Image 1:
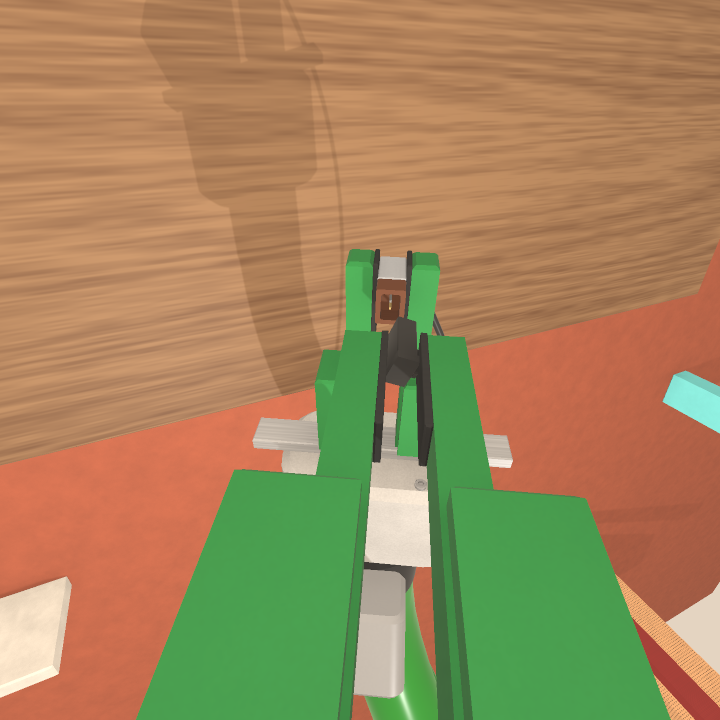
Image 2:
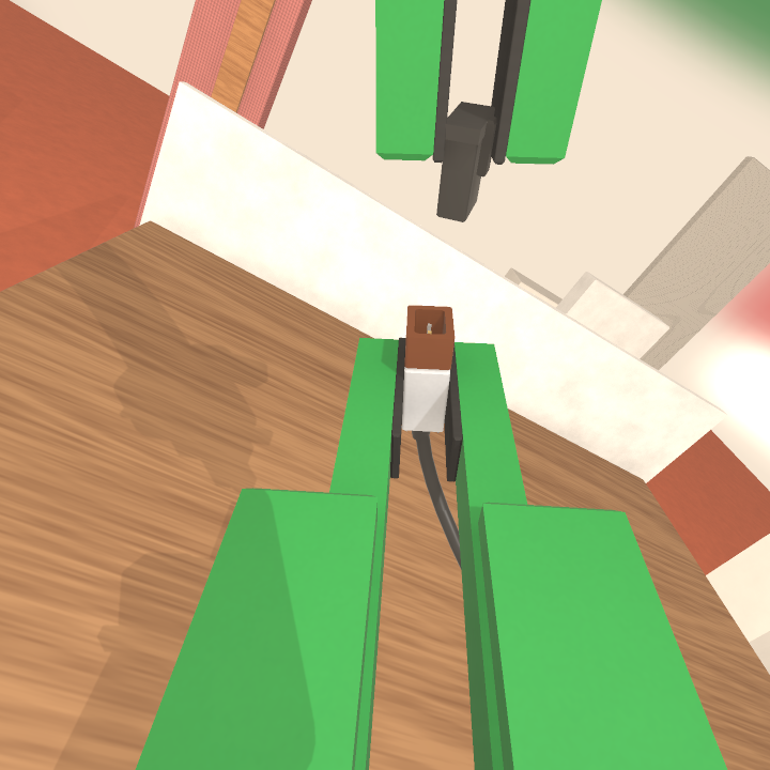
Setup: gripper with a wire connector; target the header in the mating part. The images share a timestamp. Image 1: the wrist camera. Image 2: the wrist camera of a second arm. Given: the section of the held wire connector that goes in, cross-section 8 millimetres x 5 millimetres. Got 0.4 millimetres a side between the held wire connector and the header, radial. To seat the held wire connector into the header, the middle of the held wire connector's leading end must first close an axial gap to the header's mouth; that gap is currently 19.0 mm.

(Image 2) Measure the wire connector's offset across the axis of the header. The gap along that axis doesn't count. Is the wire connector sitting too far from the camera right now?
Yes
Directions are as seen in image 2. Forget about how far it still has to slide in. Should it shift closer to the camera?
Yes
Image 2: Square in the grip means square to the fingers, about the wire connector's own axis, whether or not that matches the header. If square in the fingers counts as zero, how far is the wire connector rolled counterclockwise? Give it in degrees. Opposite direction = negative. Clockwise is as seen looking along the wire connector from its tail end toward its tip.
-18
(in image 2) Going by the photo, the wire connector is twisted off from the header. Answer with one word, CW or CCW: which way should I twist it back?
CCW
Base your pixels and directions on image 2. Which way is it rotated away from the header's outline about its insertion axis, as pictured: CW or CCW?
CW
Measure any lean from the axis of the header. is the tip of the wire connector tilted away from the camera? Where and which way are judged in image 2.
yes
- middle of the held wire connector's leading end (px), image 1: [401, 329]
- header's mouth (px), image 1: [390, 307]
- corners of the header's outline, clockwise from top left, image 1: [381, 294], [400, 295], [398, 320], [379, 319]
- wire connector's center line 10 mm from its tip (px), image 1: [401, 358]
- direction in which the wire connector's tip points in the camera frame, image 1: [0.07, -0.74, 0.67]
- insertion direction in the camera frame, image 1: [0.09, -0.61, 0.79]
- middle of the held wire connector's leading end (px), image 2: [456, 209]
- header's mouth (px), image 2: [430, 321]
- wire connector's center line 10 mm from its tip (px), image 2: [465, 147]
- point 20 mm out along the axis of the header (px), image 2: [439, 212]
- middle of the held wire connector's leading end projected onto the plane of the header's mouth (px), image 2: [446, 308]
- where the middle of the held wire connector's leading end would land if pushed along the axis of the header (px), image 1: [402, 292]
